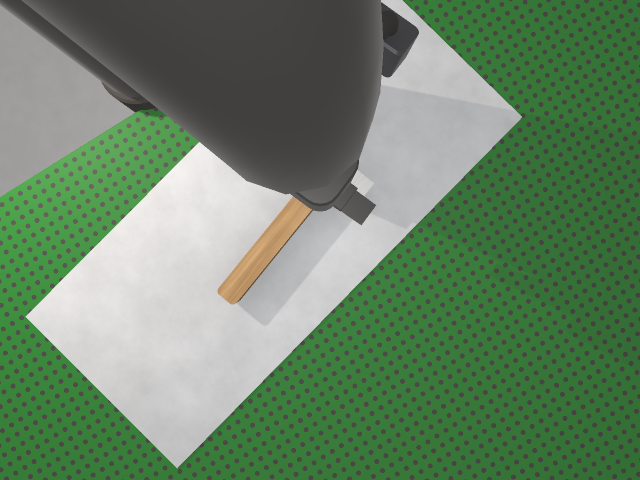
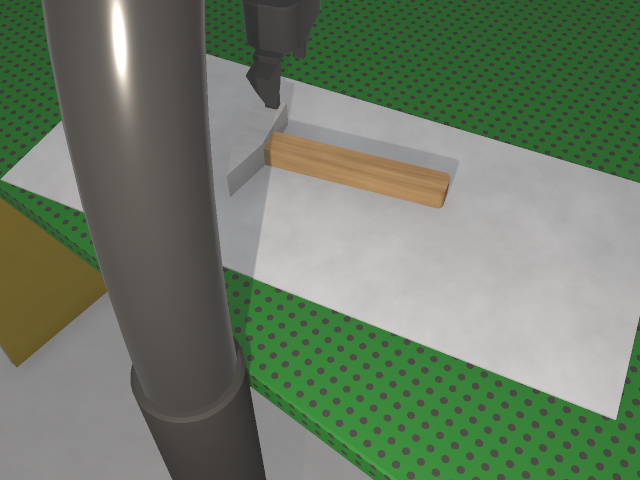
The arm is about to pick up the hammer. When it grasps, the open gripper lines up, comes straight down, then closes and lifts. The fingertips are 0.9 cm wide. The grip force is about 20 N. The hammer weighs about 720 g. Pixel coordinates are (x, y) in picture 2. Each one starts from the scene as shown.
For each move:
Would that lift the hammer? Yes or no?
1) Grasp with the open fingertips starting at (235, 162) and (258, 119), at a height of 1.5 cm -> No
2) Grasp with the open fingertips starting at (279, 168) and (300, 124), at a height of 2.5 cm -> No
